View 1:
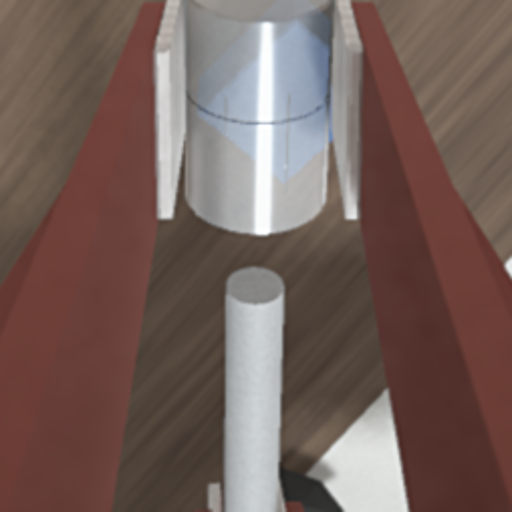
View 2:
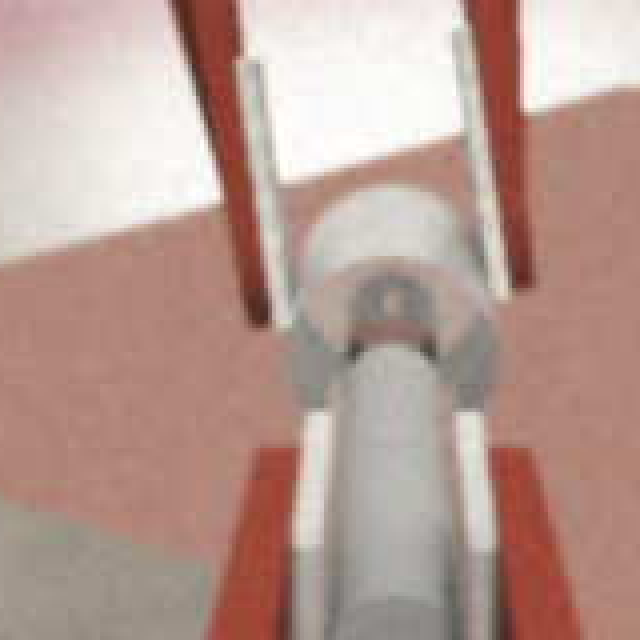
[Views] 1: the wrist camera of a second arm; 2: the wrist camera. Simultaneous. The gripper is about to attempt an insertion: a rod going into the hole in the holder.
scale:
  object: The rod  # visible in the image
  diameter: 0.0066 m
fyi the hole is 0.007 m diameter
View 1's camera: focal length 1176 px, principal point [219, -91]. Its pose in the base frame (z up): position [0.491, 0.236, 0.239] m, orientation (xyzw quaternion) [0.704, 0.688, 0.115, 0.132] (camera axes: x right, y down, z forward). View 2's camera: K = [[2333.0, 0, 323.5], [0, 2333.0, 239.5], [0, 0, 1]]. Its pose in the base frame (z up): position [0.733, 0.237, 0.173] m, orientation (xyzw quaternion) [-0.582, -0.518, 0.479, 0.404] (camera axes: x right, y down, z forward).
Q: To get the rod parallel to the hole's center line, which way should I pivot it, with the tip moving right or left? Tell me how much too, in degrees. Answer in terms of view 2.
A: 0°
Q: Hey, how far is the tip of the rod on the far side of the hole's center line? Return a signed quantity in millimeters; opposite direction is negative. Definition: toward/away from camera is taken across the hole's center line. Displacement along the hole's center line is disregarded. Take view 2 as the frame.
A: -1.2
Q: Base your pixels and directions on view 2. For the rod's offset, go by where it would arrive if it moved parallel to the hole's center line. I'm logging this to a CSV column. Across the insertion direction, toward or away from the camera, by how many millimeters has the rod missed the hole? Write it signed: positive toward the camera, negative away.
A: 1.2
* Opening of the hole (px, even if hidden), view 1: [255, 191]
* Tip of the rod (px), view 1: [255, 285]
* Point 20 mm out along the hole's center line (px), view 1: [252, 334]
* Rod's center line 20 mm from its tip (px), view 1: [252, 421]
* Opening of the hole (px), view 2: [392, 358]
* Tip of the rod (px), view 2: [392, 390]
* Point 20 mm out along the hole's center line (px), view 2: [392, 443]
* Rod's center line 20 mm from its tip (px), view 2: [393, 485]
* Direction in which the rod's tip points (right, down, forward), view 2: [0.03, -0.23, 0.97]
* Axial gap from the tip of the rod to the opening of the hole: 12.0 mm
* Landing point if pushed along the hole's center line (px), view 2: [392, 342]
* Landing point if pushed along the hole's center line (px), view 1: [257, 197]
